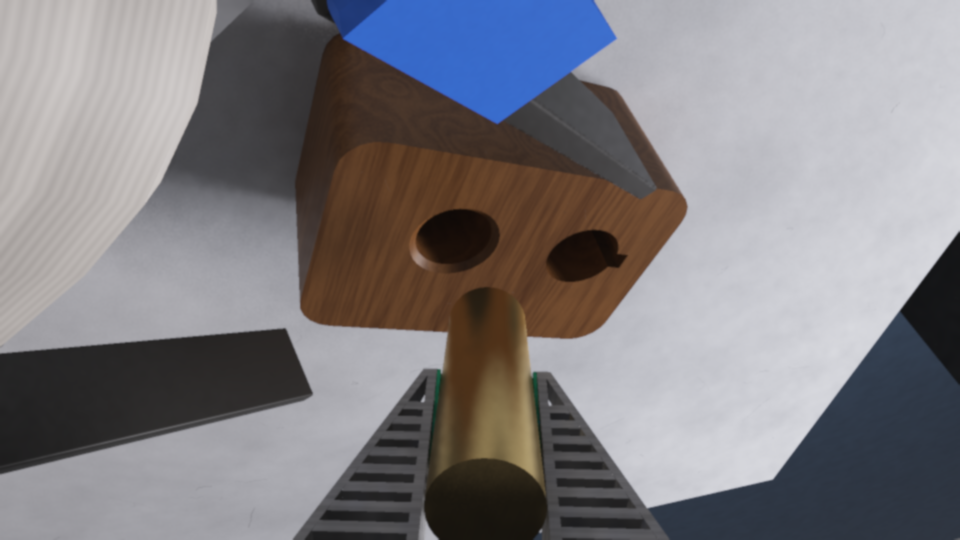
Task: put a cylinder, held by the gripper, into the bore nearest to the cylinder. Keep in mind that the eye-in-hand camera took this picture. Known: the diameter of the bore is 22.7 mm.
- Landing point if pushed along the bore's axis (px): (470, 259)
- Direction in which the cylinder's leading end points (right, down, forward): [0.01, -0.35, 0.94]
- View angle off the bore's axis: 46.8°
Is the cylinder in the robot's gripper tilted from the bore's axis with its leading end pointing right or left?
Right
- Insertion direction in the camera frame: [-0.21, -0.73, 0.65]
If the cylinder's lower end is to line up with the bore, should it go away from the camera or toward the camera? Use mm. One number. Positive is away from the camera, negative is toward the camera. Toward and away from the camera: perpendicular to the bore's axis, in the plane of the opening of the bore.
-9
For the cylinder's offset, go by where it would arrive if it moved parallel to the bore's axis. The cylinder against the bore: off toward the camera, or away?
away
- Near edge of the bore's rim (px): (447, 215)
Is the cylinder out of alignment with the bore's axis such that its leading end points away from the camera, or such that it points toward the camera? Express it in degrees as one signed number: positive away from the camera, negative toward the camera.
29.7
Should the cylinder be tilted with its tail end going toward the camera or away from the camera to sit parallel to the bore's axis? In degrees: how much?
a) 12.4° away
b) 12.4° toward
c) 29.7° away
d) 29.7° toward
c
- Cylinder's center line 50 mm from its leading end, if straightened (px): (534, 494)
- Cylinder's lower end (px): (487, 322)
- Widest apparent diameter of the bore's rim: 78 px
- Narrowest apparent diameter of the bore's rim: 53 px
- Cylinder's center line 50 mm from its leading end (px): (486, 426)
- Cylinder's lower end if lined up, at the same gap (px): (471, 306)
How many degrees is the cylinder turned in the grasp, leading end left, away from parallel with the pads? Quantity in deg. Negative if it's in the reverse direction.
0.0
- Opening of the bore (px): (455, 242)
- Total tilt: 30.5°
